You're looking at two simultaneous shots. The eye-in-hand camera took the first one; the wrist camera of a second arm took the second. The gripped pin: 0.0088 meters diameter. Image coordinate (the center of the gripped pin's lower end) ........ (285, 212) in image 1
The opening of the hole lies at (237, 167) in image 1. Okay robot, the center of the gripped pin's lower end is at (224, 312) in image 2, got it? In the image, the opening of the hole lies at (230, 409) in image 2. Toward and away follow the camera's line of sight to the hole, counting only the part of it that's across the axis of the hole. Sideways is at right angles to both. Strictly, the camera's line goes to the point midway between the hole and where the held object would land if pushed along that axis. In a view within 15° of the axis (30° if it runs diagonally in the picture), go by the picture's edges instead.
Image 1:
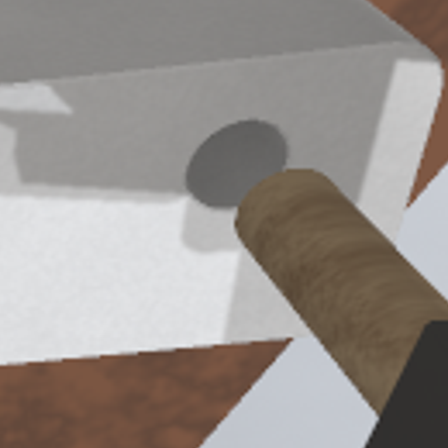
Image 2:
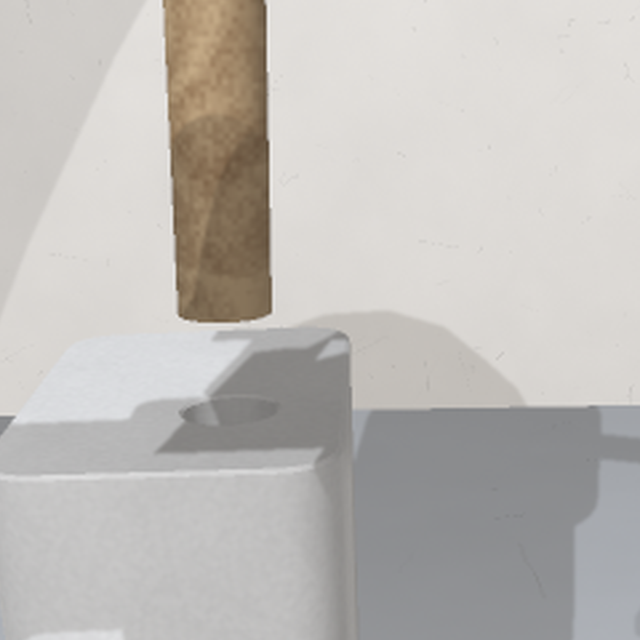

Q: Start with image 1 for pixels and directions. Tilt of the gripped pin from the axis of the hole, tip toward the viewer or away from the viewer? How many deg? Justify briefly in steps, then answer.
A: If it were straight, the gripped pin would be seen about 39° from end-on
It's seen about 37° from end-on
Its back end leans 39 - 37 = 2° toward the viewer, so its tip points away from the viewer
Answer: 2° away
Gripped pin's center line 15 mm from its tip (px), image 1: (357, 294)
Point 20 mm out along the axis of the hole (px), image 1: (328, 273)
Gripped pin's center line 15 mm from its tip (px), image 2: (219, 144)
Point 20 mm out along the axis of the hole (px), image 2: (215, 197)
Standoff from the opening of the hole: 9.6 mm
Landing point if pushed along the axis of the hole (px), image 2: (231, 411)
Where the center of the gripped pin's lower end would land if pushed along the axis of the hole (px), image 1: (244, 164)
